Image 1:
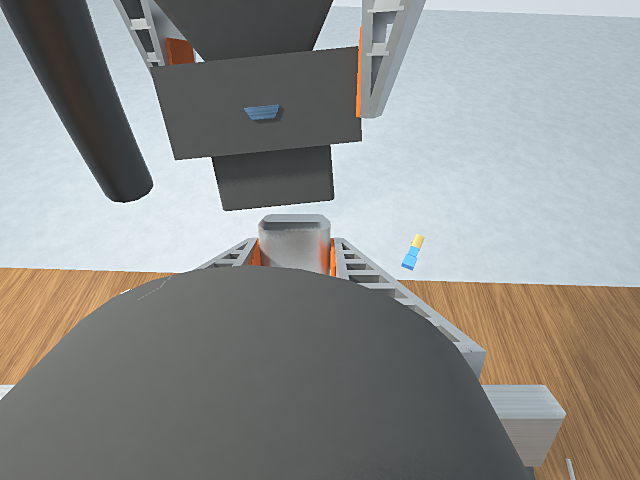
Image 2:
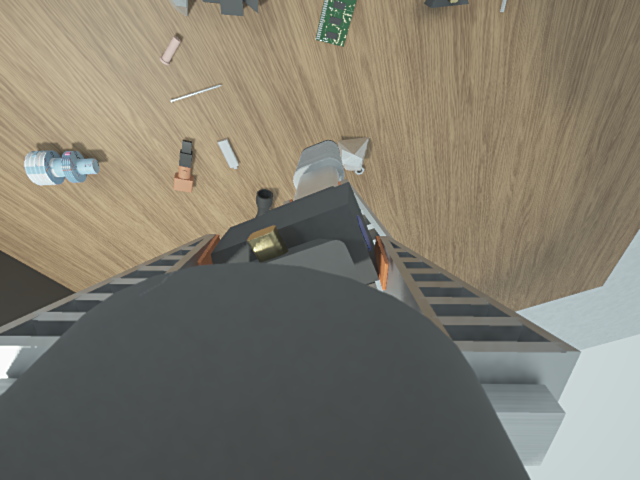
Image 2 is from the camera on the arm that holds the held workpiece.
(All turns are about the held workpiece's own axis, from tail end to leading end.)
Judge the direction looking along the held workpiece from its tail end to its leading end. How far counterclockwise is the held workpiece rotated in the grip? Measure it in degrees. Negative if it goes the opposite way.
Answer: +24
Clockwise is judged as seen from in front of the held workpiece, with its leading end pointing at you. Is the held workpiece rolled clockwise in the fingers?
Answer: yes
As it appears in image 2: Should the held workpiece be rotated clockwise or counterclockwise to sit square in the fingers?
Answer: clockwise
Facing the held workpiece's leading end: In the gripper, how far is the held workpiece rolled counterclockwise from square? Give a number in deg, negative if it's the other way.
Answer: -24
